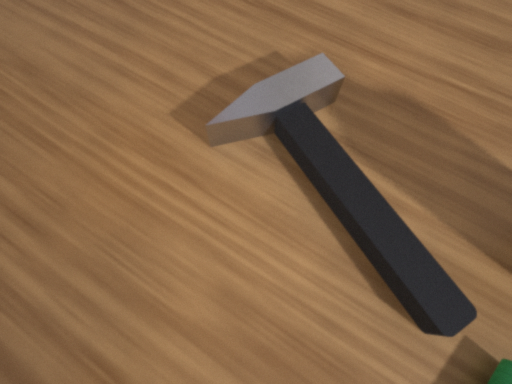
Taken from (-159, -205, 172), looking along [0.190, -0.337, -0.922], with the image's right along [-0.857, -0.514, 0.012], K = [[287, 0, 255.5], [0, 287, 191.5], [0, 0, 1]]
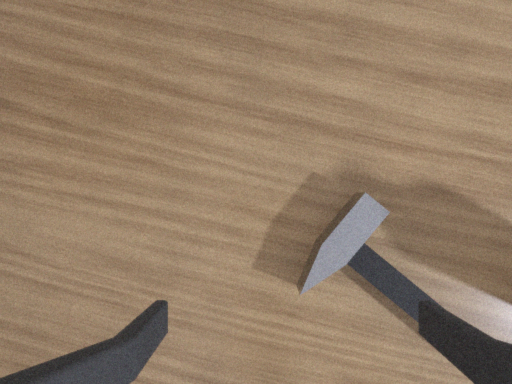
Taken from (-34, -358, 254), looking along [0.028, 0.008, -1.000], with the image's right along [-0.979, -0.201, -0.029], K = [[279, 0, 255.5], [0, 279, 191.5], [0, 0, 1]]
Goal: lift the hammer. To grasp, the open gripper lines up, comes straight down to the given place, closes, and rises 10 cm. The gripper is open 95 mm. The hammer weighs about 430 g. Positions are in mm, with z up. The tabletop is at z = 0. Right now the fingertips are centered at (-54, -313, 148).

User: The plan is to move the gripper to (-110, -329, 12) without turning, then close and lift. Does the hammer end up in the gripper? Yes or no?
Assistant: Yes

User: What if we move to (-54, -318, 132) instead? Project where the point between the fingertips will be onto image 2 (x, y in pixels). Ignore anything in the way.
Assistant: (290, 290)
